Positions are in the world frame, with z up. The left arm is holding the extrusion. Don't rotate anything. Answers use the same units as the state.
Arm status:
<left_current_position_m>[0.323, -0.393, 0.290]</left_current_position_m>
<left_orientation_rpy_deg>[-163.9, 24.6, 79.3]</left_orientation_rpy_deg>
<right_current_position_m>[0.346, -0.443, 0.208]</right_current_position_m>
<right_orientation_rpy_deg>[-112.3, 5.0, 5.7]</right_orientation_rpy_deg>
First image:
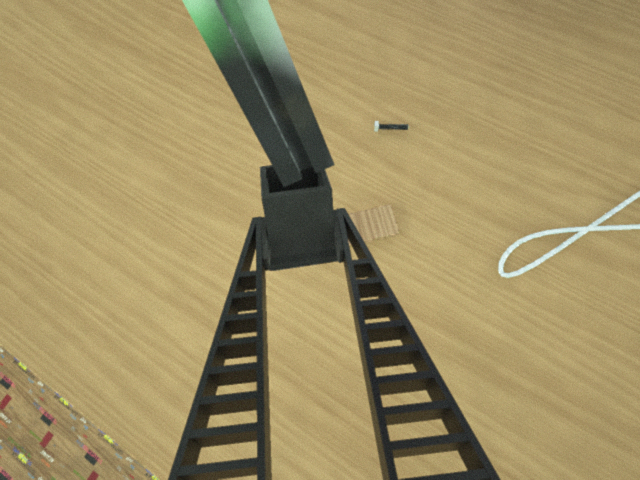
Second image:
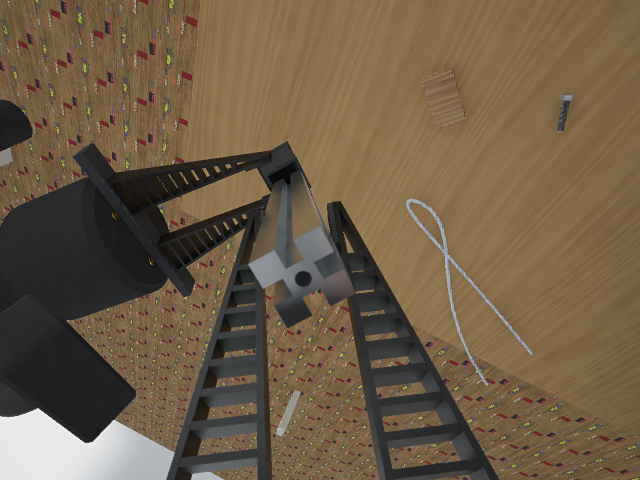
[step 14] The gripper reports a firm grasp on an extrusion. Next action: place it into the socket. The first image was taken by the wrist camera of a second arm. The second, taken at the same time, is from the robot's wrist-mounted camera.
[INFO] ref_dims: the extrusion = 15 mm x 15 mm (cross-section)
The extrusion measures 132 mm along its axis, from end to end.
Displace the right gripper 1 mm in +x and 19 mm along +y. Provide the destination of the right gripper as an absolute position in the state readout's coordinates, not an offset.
[0.347, -0.424, 0.208]
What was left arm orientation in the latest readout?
[-163.9, 24.6, 79.3]
